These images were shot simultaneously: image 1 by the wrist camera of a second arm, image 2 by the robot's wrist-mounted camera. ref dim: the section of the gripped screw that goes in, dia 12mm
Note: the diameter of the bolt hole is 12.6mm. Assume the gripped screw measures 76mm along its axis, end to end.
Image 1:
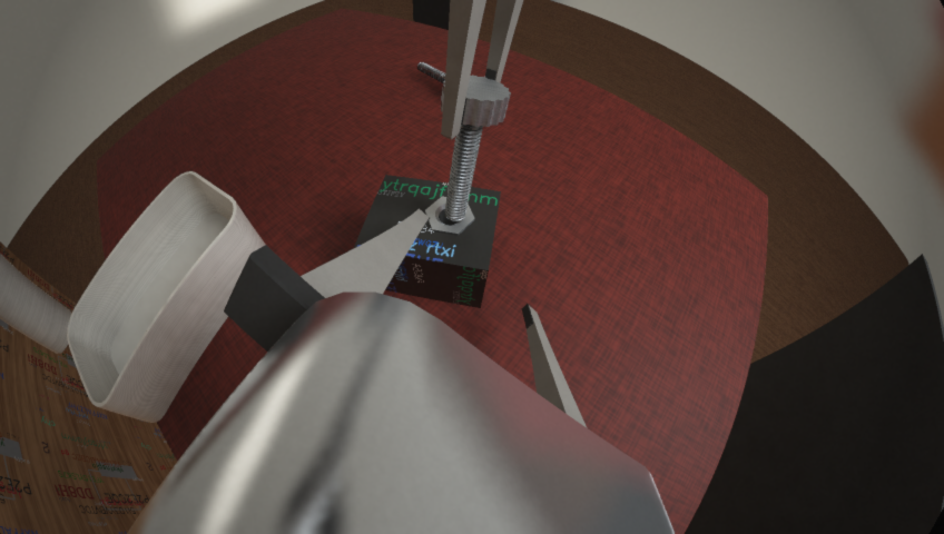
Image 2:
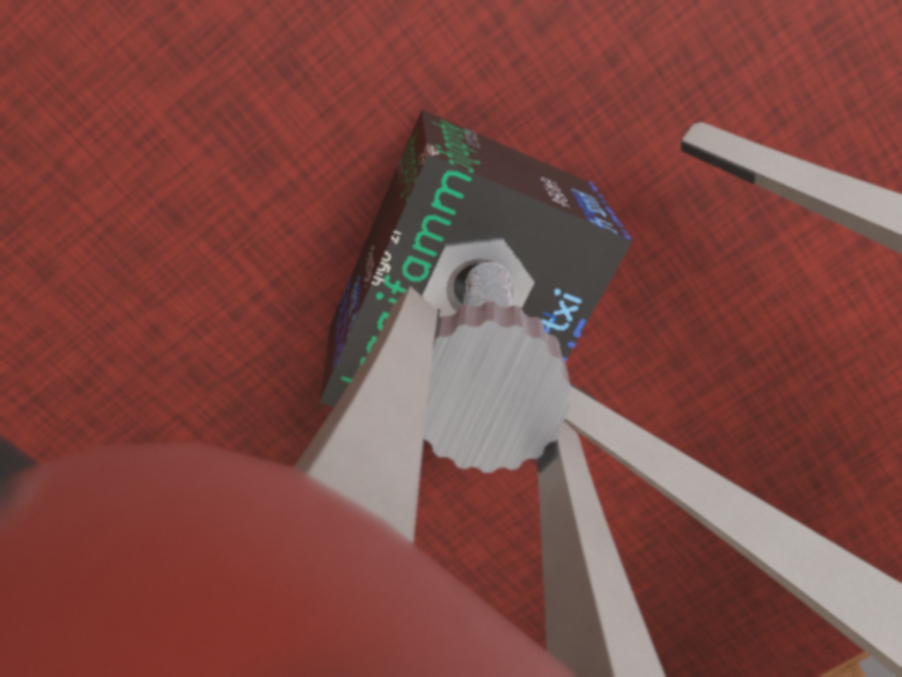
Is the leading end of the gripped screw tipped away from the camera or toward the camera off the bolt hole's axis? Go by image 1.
Toward
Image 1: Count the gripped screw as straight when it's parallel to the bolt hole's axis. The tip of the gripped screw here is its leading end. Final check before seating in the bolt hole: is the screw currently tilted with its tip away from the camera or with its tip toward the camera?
It is tilted with its tip 7° toward the camera.
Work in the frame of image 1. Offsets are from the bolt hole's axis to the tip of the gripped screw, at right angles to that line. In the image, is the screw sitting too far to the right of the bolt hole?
Yes
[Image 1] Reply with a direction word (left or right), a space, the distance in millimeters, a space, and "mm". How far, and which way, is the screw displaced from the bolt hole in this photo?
right 2.9 mm
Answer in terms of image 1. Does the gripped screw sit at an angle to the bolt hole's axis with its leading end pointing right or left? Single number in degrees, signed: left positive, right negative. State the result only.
6
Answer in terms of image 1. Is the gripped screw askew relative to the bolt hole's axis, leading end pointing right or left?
Left
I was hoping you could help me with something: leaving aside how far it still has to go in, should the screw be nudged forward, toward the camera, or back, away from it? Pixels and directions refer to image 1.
back
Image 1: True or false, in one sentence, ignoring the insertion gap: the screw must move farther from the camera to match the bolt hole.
True, it must move farther from the camera.
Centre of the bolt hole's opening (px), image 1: (449, 214)
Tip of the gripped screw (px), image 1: (454, 214)
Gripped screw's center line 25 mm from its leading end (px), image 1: (460, 179)
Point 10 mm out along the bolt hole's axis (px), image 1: (449, 202)
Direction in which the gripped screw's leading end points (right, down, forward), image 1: [-0.14, 0.62, 0.77]
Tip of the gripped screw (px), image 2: (489, 283)
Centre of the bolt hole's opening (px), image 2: (478, 289)
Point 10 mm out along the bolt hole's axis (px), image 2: (481, 305)
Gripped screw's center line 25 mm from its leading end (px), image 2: (489, 313)
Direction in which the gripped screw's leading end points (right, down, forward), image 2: [0.04, -0.33, 0.94]
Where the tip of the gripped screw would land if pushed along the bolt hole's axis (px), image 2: (488, 280)
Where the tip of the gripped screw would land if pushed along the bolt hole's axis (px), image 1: (454, 216)
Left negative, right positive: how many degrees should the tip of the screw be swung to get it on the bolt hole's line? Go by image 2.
-4°
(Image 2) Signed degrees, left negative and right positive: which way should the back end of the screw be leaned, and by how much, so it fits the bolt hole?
+4°
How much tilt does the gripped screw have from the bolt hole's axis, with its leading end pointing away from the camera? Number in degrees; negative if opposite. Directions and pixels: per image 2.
8
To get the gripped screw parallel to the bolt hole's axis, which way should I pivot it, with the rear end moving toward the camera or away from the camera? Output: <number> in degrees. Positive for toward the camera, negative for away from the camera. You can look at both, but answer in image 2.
-8
